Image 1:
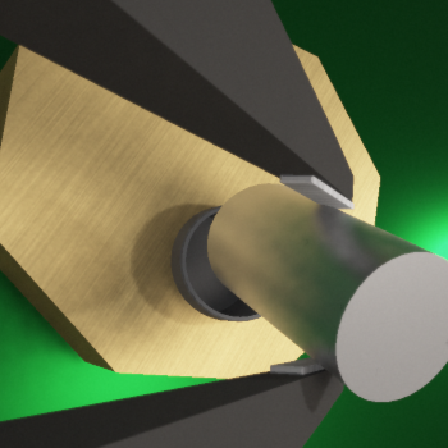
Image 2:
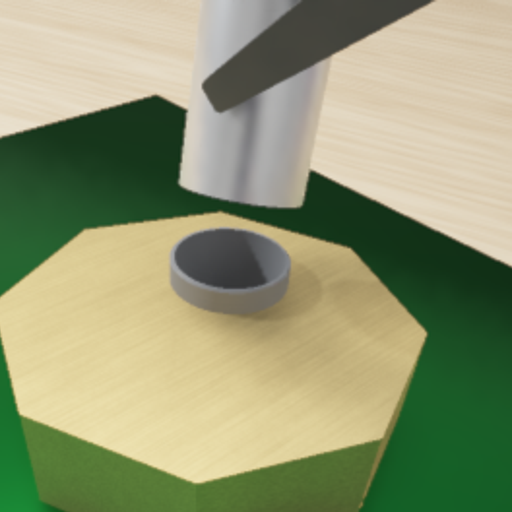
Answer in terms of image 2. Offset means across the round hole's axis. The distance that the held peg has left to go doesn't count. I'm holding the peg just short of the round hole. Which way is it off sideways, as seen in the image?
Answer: Right.
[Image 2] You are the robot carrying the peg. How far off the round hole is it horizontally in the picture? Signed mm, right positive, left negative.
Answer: +1 mm
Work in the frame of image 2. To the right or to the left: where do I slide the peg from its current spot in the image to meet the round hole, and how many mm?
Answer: To the left, 1 mm
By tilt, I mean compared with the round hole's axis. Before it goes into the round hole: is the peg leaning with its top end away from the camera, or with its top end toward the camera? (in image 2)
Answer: away
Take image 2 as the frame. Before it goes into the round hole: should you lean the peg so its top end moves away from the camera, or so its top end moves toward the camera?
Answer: toward
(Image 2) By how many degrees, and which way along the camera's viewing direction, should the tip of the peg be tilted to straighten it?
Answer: 18° away from the camera
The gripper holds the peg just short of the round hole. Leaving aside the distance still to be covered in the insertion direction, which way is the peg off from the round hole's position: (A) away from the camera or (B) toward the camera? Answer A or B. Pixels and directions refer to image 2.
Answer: B
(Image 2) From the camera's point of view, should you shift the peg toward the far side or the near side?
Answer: The far side
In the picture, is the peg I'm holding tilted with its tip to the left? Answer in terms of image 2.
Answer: Yes
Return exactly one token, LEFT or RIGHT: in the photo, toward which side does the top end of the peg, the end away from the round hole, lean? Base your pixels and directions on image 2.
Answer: RIGHT
